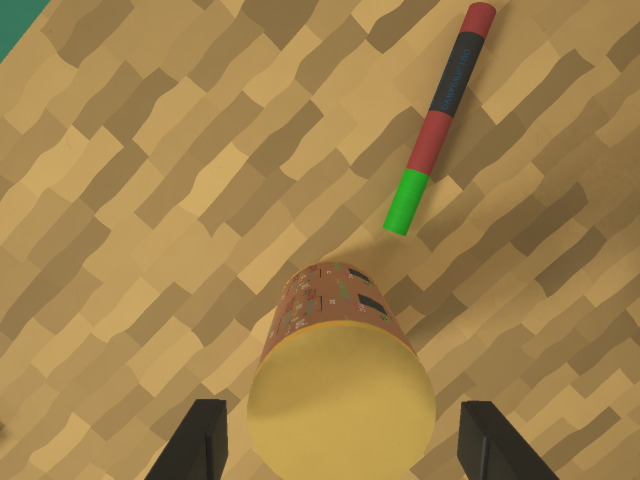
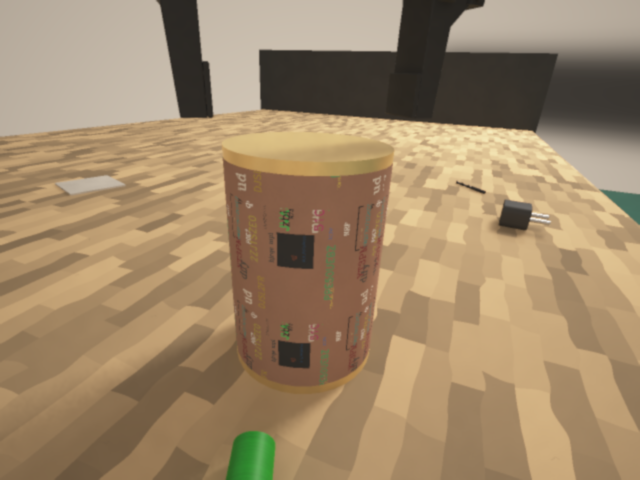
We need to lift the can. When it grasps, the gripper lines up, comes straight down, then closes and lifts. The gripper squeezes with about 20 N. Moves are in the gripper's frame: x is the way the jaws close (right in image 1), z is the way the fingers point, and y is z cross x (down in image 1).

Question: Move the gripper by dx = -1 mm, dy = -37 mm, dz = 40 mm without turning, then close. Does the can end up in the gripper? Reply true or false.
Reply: false

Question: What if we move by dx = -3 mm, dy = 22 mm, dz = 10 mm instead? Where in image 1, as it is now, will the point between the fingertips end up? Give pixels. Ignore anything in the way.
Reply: [332, 459]

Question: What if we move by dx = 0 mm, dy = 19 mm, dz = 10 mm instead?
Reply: [340, 452]

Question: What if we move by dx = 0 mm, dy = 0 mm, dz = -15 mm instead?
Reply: [346, 461]

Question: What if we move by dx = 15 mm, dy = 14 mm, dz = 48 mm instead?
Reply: [365, 386]

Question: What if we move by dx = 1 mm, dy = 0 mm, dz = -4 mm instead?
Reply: [347, 435]

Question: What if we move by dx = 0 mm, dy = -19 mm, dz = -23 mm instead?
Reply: [350, 425]

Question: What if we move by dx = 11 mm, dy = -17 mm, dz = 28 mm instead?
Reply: [364, 346]
